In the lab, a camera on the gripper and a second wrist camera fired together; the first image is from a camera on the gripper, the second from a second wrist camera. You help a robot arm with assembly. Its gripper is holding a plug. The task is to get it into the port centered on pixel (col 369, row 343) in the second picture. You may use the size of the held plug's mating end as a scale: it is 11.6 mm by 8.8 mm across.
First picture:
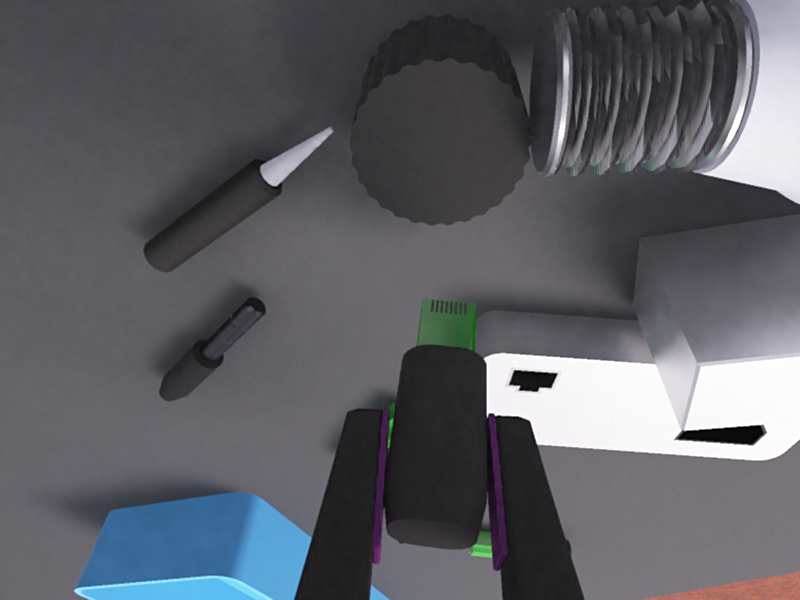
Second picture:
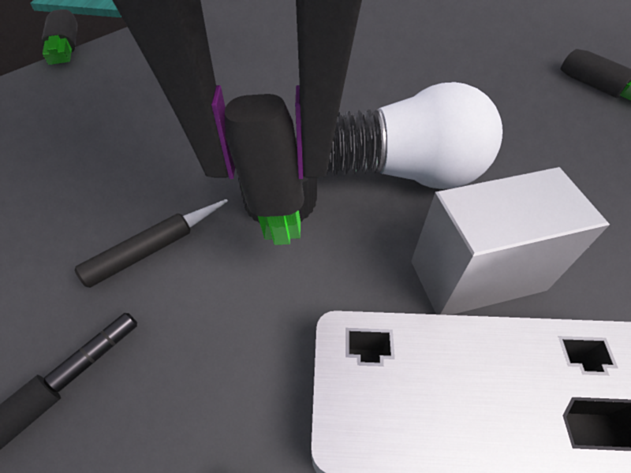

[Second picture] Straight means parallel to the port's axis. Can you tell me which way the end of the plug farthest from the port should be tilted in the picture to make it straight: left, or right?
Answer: Right
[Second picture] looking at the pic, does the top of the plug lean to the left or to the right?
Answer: left
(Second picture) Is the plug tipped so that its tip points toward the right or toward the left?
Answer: Its tip points toward the right.
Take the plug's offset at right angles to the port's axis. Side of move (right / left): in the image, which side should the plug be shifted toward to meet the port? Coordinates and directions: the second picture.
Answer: Right
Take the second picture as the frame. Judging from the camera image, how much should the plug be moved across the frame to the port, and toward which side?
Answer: 28.3 mm toward the right
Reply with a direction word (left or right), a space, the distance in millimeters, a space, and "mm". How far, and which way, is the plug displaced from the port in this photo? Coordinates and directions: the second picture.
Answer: left 28.3 mm
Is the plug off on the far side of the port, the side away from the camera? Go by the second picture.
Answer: Yes
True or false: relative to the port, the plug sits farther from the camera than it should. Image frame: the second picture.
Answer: True
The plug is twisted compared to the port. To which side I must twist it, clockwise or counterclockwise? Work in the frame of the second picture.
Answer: Clockwise
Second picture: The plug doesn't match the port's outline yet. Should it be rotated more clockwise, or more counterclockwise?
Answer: It should be rotated more clockwise.
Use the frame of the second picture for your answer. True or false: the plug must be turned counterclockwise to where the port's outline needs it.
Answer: False
